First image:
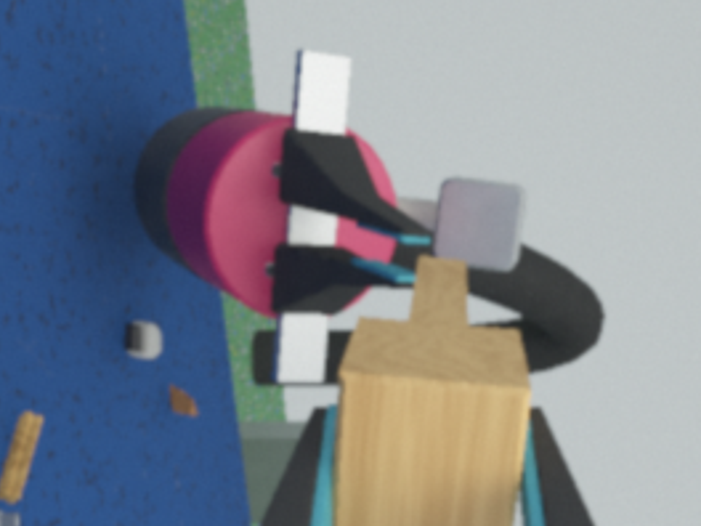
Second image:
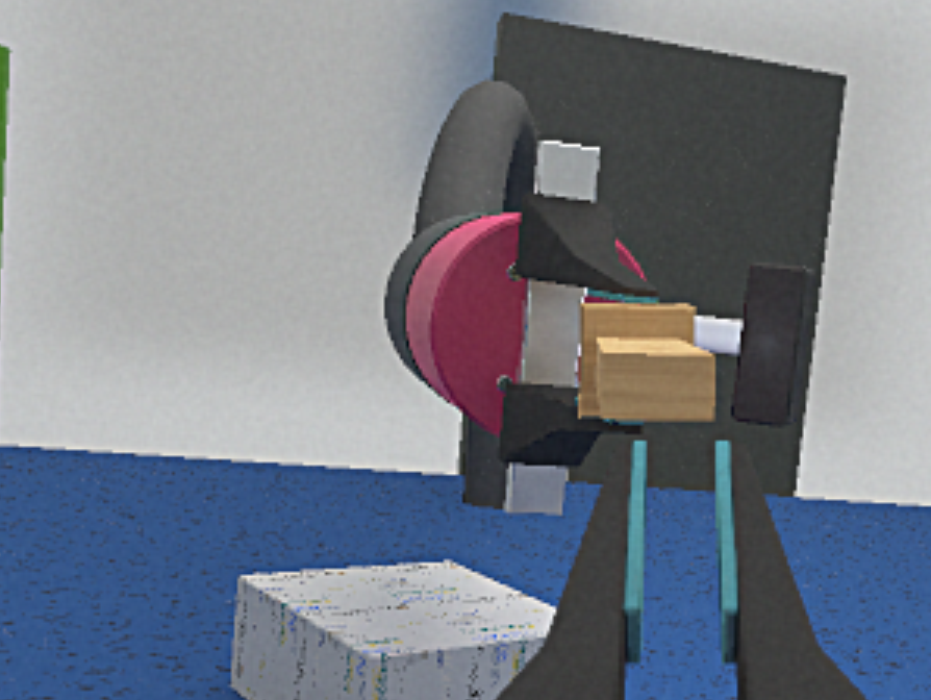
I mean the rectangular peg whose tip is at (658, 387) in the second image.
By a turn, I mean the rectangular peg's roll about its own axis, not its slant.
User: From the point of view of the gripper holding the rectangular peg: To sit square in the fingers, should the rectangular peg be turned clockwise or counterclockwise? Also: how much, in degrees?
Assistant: 5 degrees counterclockwise
